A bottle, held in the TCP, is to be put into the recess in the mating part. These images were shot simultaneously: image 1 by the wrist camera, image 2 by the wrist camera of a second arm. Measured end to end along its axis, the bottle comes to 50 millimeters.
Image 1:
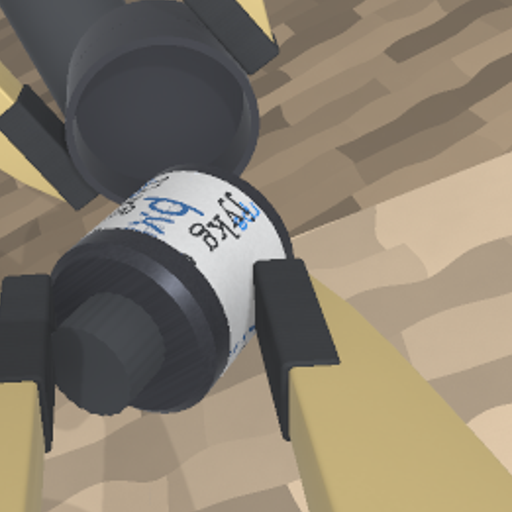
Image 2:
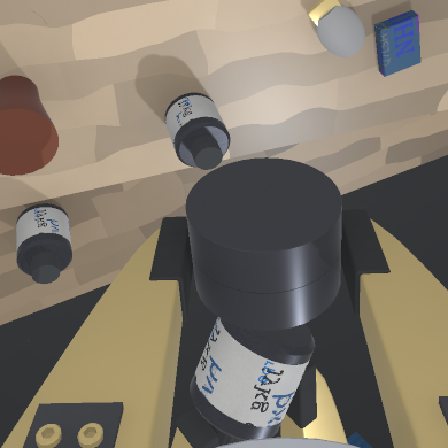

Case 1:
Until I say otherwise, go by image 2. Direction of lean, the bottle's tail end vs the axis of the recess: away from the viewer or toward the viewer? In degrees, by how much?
22 degrees toward

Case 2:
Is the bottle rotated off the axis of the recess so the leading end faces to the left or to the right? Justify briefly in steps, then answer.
Leading end at (271, 319)
50 mm back along its center line: (221, 434)
If it were straight, that would be at (276, 407)
The difference has a component of 54.2 px to the left
At about 2.55 px/mm, that's 54.2 / 2.55 = 21.3 mm
Its tail end leans asin(21.3 / 50) = 25° that way, so its leading end points to the right
Answer: Right

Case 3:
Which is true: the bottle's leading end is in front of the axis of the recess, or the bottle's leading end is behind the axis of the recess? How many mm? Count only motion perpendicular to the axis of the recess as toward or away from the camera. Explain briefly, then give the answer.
Image 2: leading end at (271, 319), recess at (266, 273)
Image 1: leading end at (216, 238), recess at (161, 128)
Let g be the gap along the axis, d the offset away from image 2's camera, and s the offset to the right in image 2
s ≈ 0.6 mm
In image 2 it looks 16.3 mm out along the axis: 0.73 g - 0.68 d = 16.3
In image 1 it looks 24.6 mm out along the axis: 0.42 g + 0.76 d - 0.5 s = 24.6
Solving: g = 34.9 mm, d = 13.5 mm
Answer: 13.5 mm behind
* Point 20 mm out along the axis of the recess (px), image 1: (167, 165)
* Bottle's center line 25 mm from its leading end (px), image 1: (157, 298)
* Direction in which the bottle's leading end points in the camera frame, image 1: [0.58, -0.38, 0.72]
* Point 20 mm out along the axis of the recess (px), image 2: (269, 318)
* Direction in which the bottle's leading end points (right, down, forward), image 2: [0.36, -0.92, -0.13]
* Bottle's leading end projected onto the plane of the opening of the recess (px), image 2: (267, 245)
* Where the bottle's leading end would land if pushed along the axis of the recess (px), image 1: (200, 163)

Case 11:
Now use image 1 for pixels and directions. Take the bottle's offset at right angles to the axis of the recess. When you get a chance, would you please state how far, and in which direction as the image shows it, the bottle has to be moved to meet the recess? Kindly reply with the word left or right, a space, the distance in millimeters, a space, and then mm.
left 7.4 mm

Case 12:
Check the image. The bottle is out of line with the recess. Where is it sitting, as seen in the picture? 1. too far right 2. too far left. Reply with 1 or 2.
1

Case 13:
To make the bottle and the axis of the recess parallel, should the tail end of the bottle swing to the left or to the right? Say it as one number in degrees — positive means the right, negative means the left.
32
